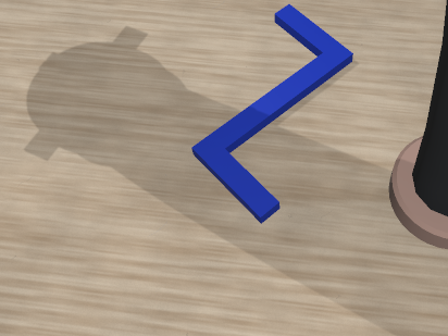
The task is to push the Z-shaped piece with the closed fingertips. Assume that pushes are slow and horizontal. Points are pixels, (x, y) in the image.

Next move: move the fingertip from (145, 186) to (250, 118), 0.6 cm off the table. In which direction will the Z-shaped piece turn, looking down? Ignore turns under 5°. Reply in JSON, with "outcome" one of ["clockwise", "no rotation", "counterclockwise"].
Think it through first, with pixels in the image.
In the image, it goes mostly right.
The center of mass is at (276, 102).
The push's line passes through the center of mass.
Pushing right, through the center of mass, slides it with almost no turn.
Answer: {"outcome": "no rotation"}
